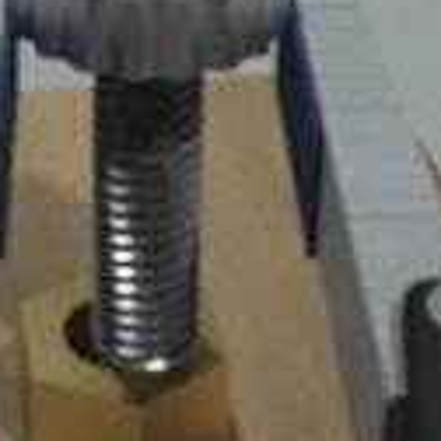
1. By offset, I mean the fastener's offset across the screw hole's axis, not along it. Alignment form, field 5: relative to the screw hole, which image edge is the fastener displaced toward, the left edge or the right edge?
Right edge
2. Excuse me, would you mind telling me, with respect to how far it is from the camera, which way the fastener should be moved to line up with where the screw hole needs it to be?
Farther from the camera
